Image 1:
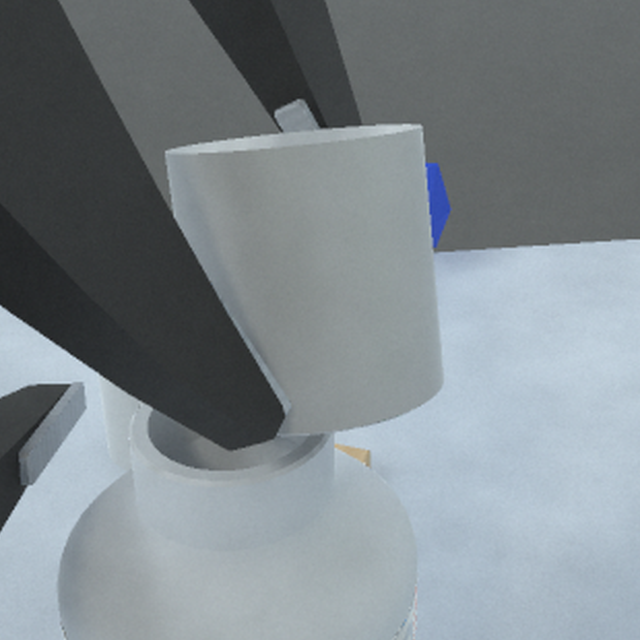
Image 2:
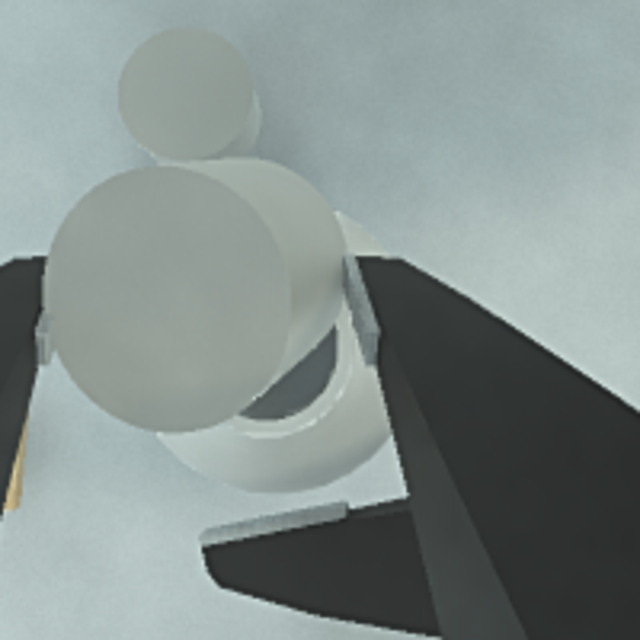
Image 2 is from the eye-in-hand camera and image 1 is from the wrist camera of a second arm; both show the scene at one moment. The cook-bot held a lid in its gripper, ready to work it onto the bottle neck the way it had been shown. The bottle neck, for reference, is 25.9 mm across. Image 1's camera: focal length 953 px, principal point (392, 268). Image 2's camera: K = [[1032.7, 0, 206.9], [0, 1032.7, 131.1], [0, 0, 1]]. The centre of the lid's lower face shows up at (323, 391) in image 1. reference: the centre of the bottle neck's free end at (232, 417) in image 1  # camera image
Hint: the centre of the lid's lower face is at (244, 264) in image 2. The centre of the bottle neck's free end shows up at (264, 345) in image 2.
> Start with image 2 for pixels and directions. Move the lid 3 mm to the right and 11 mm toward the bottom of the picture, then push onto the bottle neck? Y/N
No. Swing the lid's tail end 13 degrees to the right and 10 degrees toward the top of the picture, pivoting on its leading end. Then make that move, and guide it straight on.
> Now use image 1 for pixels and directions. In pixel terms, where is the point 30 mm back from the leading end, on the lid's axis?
(296, 151)
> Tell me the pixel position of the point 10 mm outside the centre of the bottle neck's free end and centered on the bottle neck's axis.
(228, 350)
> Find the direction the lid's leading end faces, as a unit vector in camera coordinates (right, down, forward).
[0.09, 0.98, 0.20]
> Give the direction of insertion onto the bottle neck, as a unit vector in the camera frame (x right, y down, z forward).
[-0.02, 0.89, 0.45]
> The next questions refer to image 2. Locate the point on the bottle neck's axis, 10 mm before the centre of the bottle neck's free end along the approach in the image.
(260, 347)
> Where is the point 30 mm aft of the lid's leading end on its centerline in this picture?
(167, 297)
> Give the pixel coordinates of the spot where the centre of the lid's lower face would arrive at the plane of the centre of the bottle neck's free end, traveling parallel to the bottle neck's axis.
(246, 265)
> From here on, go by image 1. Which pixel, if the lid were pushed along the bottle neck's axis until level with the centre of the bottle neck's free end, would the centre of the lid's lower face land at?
(324, 420)
